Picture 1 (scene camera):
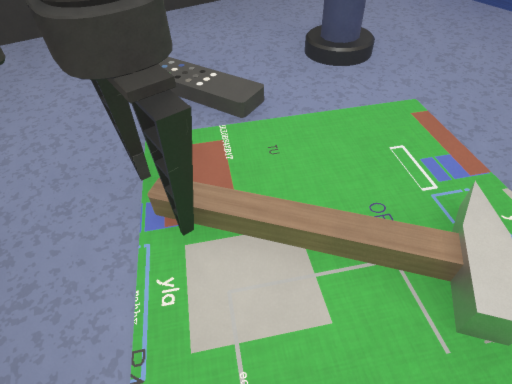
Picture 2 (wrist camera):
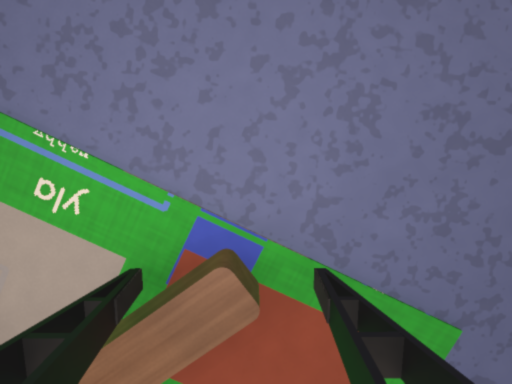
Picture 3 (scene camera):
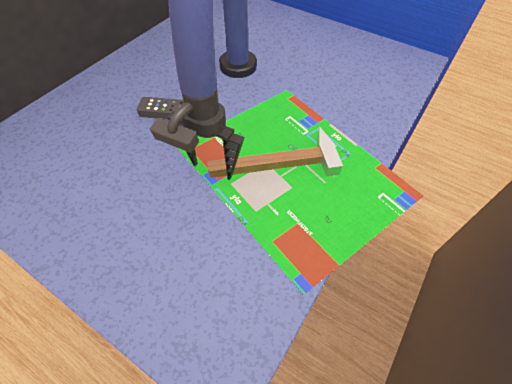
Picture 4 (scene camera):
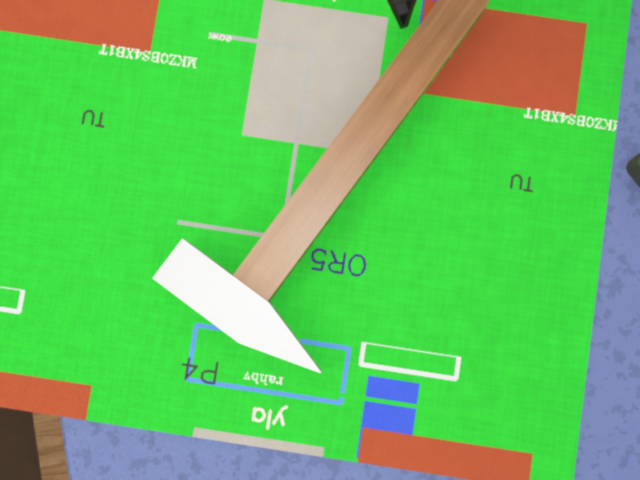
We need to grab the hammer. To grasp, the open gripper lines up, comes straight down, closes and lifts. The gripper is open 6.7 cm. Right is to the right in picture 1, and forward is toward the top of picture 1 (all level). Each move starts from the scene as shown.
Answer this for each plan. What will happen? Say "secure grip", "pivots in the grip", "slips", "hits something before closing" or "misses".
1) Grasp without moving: slips
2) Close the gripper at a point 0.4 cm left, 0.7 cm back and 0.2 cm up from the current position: slips
